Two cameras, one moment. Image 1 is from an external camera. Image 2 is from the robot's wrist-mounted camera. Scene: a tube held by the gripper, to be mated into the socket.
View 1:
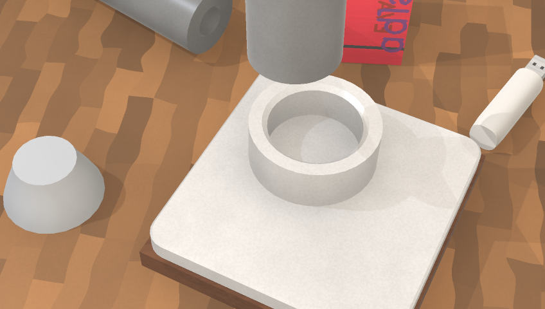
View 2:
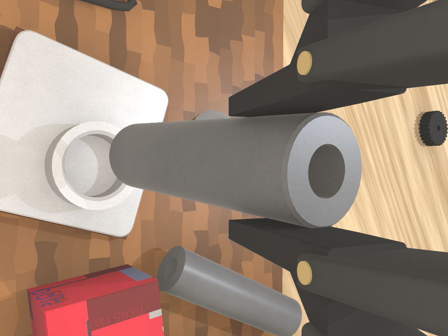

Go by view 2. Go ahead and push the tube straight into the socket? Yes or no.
No. Swing the tube's tail end 3° up in the image, pivoting on its tip. Move the tube 4.1 mm down in the image and 8.3 mm toward the camera. Then push it straight in.
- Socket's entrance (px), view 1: (315, 121)
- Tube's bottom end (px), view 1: (294, 52)
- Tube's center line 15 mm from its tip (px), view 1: (295, 14)
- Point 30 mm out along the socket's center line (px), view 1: (320, 60)
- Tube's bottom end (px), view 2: (140, 155)
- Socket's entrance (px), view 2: (98, 165)
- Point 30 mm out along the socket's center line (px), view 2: (118, 165)
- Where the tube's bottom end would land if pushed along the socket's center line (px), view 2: (113, 157)
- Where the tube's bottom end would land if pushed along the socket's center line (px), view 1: (290, 128)
